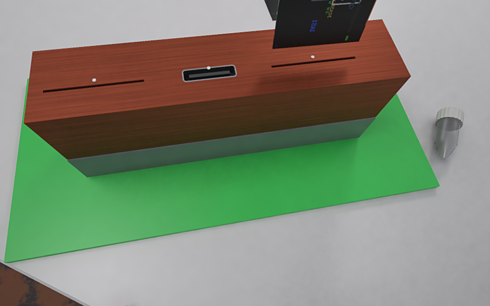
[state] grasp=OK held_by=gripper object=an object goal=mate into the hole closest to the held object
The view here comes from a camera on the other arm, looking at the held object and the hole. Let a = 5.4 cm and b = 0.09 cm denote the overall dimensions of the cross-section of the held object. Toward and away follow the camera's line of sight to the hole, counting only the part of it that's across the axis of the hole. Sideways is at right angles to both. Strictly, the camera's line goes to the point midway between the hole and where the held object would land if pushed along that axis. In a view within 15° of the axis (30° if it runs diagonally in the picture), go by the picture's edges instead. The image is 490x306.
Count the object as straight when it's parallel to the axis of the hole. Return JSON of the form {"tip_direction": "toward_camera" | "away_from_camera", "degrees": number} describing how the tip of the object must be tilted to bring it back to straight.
{"tip_direction": "away_from_camera", "degrees": 6}

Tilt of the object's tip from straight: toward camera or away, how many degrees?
Toward, 6°

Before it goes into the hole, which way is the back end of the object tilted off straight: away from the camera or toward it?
The back end is tilted 6° away from the camera.

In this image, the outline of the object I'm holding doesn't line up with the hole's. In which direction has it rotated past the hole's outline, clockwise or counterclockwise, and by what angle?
Clockwise, 2°.

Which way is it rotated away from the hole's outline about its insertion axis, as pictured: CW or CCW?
CW

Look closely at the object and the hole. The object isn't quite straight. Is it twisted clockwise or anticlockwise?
clockwise

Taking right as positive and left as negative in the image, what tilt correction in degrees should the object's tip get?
-4°

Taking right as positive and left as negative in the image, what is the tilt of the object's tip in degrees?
4°

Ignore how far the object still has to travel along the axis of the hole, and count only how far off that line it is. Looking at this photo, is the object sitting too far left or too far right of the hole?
It's sitting too far left.

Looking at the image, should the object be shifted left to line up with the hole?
No

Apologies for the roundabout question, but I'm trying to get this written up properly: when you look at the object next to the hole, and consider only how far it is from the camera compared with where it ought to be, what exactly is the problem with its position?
It's too far from the camera
